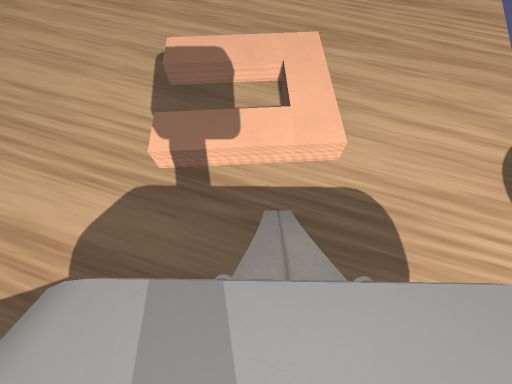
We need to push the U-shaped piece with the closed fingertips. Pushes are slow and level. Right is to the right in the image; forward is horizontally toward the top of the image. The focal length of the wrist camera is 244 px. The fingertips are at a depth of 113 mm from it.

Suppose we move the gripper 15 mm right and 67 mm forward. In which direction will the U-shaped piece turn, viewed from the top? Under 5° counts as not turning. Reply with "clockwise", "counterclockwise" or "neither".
counterclockwise

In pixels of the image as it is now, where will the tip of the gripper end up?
[299, 106]

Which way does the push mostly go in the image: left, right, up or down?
up

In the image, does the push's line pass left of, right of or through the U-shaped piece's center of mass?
Right of it

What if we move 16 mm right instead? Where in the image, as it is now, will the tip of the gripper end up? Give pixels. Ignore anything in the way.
[310, 215]

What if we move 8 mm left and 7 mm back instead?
[259, 230]
